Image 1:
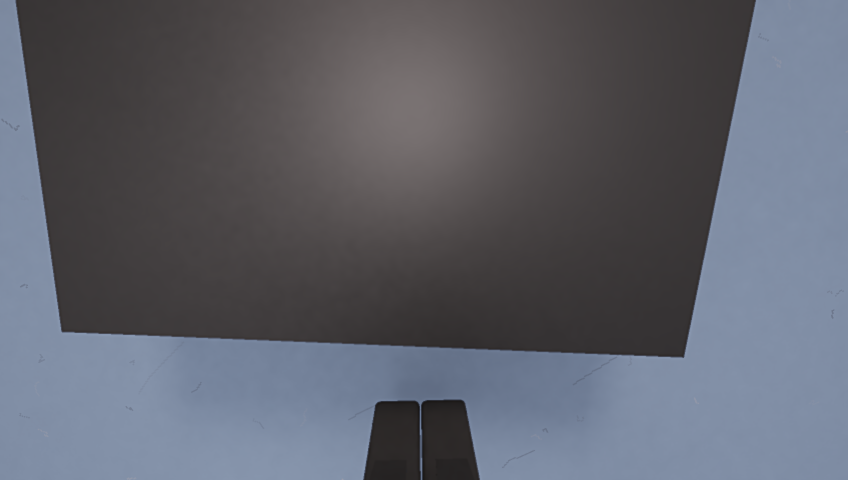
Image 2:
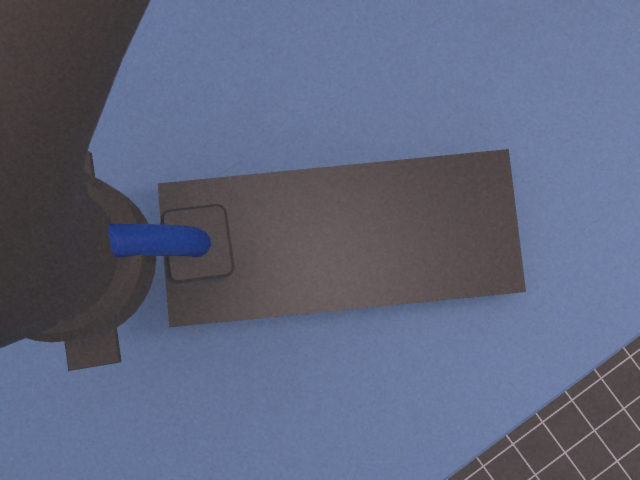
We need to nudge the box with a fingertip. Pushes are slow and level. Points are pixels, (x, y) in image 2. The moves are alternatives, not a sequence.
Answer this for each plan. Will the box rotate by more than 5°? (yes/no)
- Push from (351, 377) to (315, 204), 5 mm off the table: yes
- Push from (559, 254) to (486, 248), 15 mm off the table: no
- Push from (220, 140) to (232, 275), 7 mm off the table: yes
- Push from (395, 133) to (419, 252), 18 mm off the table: yes
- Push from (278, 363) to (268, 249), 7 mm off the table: yes
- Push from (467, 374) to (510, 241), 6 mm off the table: yes
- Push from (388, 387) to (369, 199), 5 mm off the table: yes
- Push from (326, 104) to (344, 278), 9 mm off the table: no
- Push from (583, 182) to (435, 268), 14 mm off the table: yes
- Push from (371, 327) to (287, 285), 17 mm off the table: yes
